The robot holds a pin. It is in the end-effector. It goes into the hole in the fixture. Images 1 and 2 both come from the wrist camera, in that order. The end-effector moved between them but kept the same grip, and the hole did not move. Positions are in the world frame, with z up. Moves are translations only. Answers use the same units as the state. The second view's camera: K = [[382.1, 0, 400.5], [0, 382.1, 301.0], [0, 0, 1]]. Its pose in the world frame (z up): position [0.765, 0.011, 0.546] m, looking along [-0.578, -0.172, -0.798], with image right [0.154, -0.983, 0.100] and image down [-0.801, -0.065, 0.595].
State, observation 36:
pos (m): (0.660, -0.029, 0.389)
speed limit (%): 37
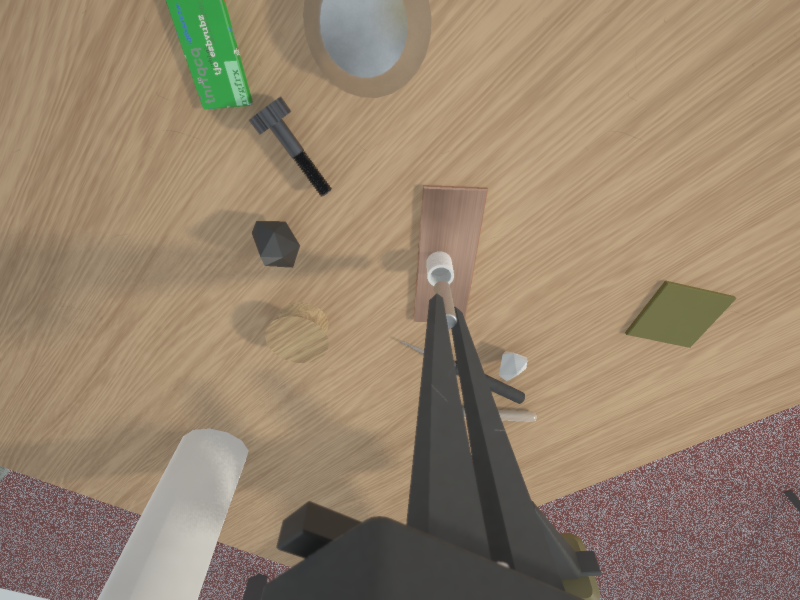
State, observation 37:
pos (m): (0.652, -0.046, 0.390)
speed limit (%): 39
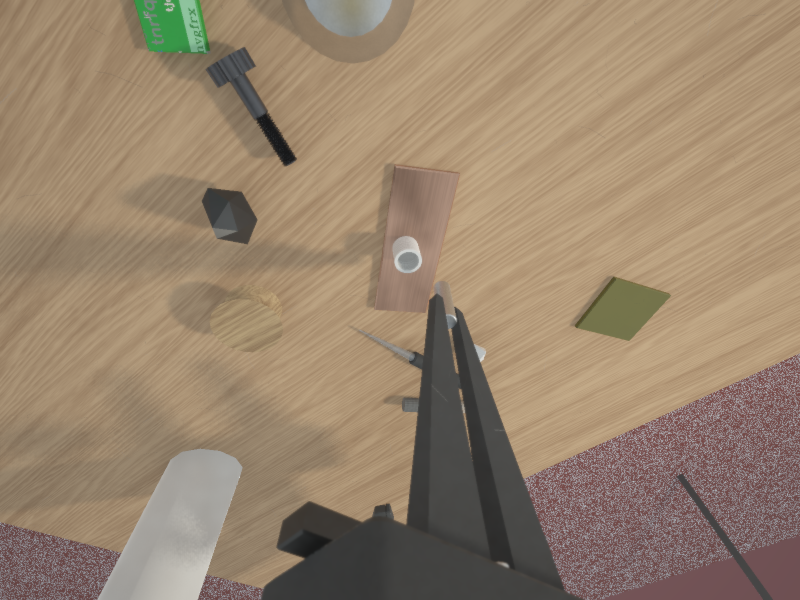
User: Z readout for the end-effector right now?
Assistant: 0.390 m

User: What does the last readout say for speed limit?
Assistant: 39%

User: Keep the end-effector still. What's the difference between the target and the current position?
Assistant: (0.000, 0.000, 0.000)
